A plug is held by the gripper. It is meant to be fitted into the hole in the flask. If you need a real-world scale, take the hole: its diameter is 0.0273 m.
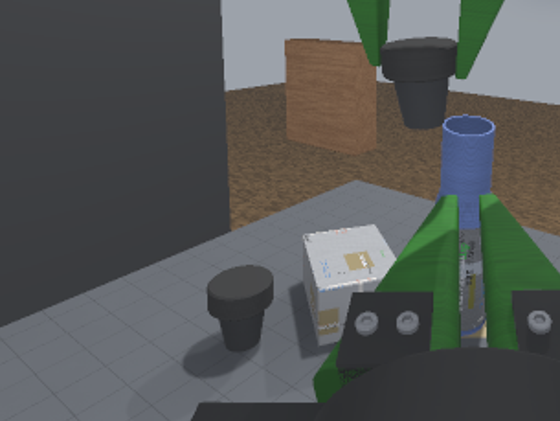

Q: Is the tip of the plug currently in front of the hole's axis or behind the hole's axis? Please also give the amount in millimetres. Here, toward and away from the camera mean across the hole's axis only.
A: Can't tell exactly from this view: somewhere between 41.0 mm in front and 29.0 mm in front. A closer look or another angle would help.

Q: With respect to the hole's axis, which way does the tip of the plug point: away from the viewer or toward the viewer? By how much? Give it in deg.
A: 3° toward

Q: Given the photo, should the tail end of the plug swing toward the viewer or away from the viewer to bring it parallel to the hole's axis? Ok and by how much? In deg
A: 3° toward
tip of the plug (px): (424, 122)
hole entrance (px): (468, 125)
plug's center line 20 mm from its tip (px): (421, 83)
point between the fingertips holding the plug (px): (418, 70)
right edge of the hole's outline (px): (492, 126)
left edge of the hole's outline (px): (445, 124)
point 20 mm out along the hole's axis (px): (470, 92)
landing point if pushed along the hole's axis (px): (423, 150)
